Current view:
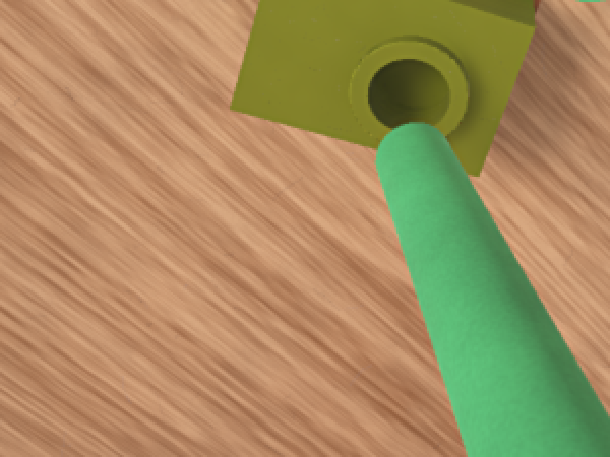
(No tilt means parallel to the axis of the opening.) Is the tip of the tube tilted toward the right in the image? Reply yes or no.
no

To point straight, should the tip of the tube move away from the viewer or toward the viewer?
toward

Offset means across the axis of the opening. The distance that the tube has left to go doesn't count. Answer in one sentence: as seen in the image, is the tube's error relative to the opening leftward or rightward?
Its error is rightward.

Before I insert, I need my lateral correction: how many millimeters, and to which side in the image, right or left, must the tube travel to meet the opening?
5.5 mm, left

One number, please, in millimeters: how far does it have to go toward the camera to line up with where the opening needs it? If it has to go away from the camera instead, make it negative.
+3.4 mm

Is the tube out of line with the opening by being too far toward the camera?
No
